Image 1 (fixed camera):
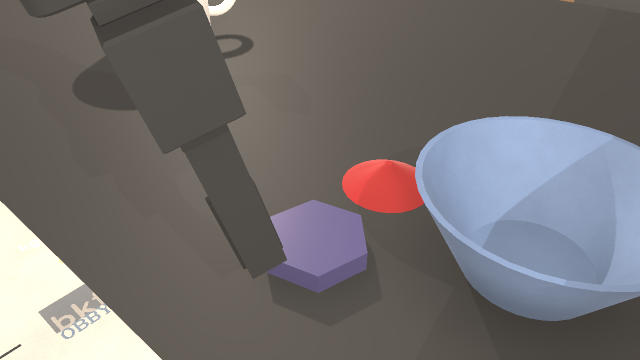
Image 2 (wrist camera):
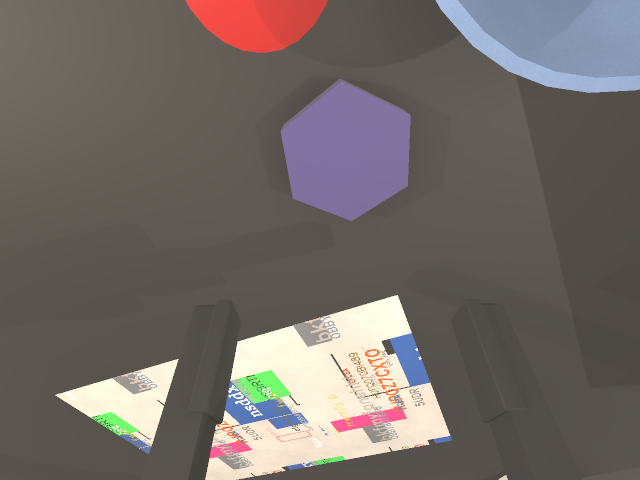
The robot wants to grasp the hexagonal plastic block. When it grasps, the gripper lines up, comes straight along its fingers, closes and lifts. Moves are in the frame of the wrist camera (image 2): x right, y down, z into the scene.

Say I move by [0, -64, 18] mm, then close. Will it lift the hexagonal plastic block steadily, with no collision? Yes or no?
Yes

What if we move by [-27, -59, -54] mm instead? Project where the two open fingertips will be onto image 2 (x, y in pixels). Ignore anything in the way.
[48, 103] and [444, 99]

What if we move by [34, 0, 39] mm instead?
[321, 294] and [488, 293]

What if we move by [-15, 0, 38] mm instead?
[227, 294] and [394, 293]

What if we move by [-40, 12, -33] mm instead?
[69, 378] and [371, 377]

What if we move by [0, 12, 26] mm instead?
[251, 324] and [432, 323]

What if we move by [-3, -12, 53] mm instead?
[256, 268] and [409, 267]
